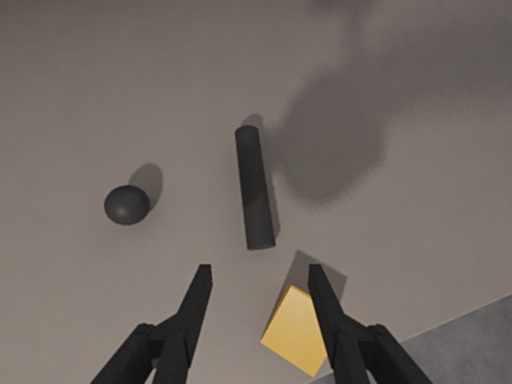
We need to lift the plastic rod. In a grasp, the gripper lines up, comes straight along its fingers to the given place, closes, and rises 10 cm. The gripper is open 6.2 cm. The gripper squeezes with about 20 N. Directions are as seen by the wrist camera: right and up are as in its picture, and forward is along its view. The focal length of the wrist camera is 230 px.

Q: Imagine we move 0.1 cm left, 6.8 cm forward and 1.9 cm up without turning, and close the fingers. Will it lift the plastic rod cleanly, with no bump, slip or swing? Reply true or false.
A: false
